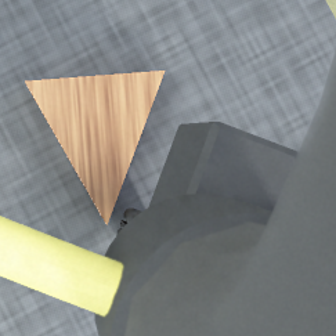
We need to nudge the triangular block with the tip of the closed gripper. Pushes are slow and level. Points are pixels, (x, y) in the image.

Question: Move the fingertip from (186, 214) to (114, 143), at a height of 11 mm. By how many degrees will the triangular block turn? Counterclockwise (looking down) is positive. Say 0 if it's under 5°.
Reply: 0
